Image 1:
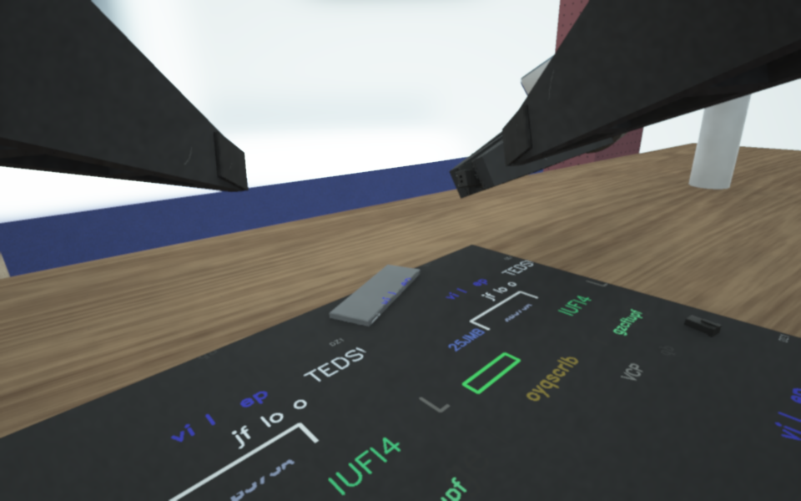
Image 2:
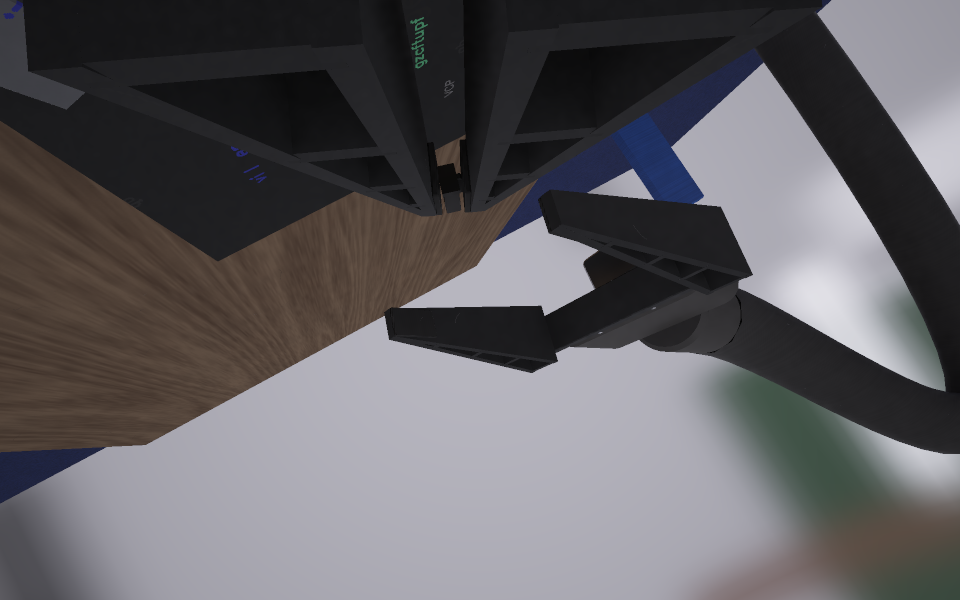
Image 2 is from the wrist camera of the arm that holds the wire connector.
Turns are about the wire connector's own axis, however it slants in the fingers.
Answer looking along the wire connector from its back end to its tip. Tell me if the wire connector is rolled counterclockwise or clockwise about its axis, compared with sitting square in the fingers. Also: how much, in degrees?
7 deg counterclockwise
